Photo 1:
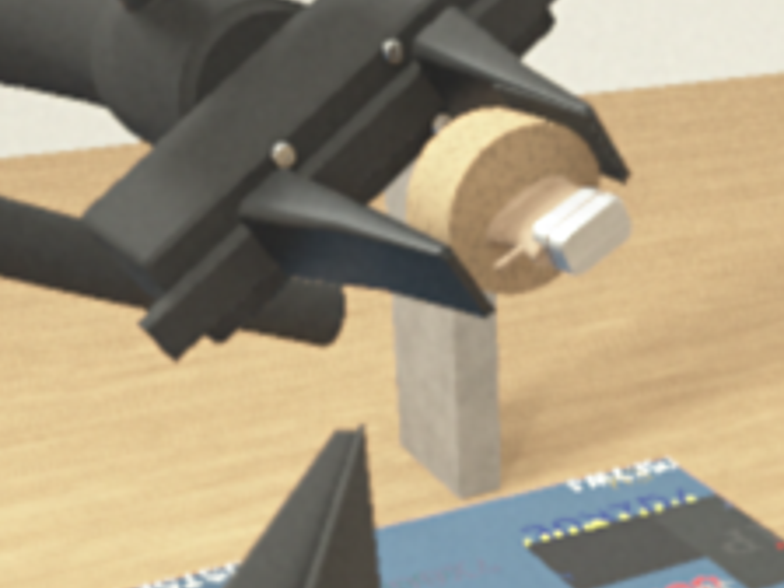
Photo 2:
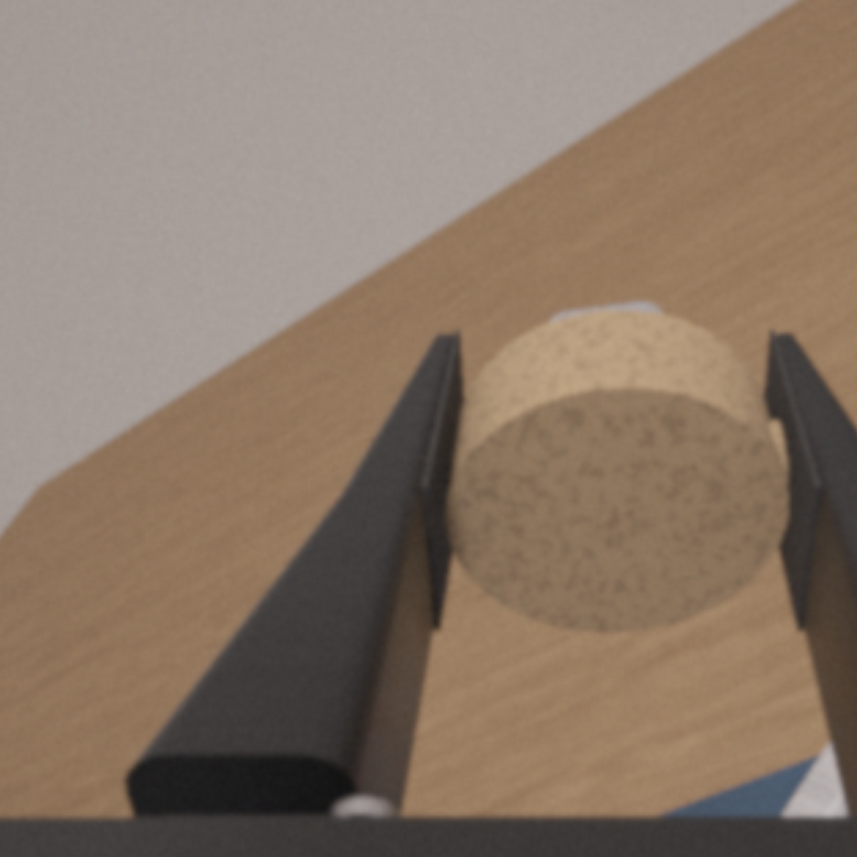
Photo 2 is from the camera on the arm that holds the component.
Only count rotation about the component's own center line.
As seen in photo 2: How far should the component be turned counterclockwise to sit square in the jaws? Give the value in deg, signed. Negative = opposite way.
-8
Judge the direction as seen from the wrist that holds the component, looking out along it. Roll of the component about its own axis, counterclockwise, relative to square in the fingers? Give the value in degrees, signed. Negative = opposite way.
8
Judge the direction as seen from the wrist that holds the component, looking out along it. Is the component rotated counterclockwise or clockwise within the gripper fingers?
Counterclockwise
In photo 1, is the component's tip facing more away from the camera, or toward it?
Toward
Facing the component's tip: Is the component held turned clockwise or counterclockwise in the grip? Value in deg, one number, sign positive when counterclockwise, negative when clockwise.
-8
